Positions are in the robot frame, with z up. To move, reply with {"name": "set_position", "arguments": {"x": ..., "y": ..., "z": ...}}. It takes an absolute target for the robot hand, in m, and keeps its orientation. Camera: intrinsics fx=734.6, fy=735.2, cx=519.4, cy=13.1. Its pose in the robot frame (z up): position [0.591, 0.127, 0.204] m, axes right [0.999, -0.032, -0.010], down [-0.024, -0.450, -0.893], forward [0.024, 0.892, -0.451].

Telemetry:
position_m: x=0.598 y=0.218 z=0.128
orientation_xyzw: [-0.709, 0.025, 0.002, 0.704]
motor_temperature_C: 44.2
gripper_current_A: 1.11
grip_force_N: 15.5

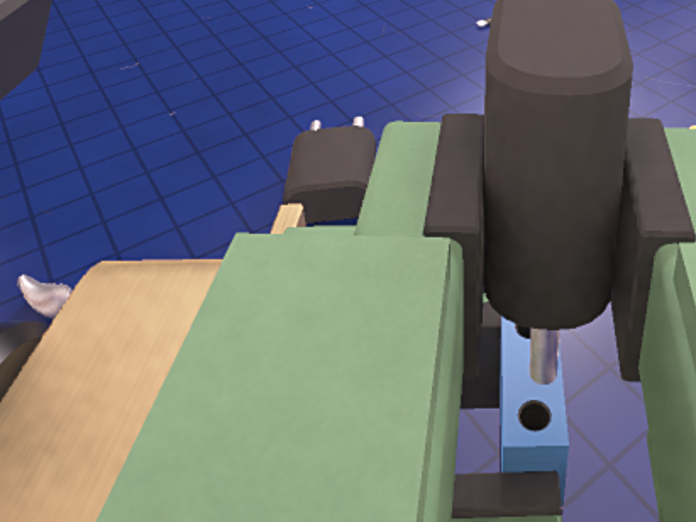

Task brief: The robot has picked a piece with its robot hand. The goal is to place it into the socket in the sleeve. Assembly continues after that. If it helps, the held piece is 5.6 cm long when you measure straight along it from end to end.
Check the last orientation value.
[-0.709, 0.025, 0.002, 0.704]
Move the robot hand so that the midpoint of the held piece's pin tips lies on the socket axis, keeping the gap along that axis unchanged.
{"name": "set_position", "arguments": {"x": 0.597, "y": 0.225, "z": 0.128}}
